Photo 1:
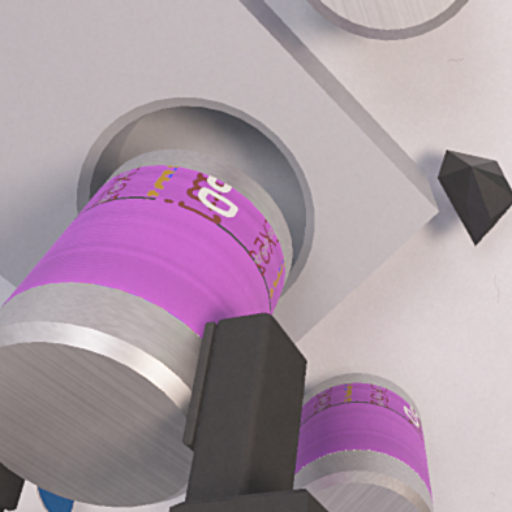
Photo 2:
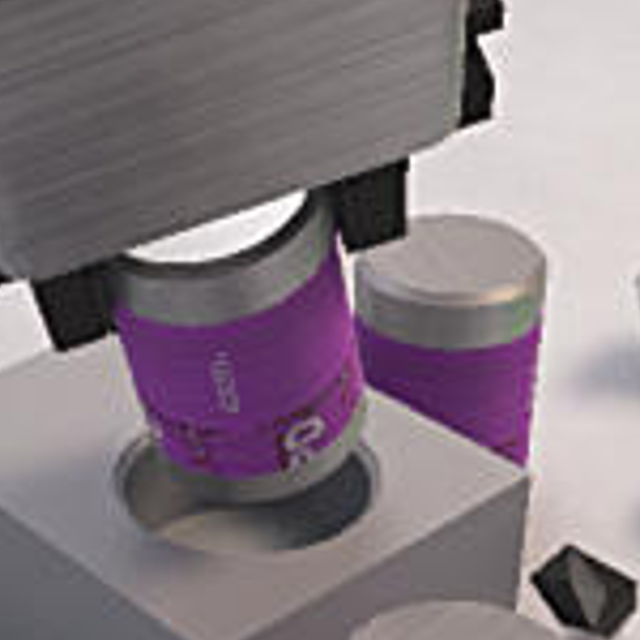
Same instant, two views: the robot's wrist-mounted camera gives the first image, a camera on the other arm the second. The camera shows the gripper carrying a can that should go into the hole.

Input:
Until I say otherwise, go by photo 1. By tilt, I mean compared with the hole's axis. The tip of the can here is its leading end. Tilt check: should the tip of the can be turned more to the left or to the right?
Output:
left
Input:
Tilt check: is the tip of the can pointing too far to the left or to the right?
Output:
right
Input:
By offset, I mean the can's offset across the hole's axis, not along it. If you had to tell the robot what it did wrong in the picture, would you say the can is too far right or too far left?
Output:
I'd say it's too far right.
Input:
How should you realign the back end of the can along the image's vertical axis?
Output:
Tilt it up
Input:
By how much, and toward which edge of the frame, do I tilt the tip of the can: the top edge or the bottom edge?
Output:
15.7° toward the bottom edge
